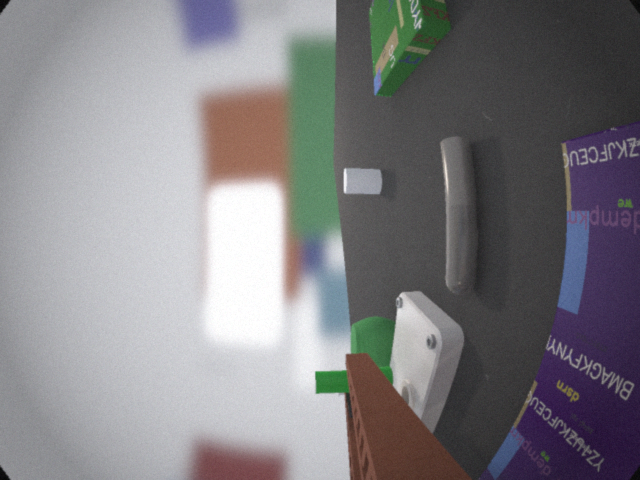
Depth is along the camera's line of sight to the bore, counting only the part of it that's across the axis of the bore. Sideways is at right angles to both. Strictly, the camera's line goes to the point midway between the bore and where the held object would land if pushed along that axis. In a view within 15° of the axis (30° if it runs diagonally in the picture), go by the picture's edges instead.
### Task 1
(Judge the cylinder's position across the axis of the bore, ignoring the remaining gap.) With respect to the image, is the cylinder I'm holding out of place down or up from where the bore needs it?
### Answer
up

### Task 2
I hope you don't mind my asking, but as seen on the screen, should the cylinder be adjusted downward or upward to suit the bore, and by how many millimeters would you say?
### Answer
Downward, 11.0 mm
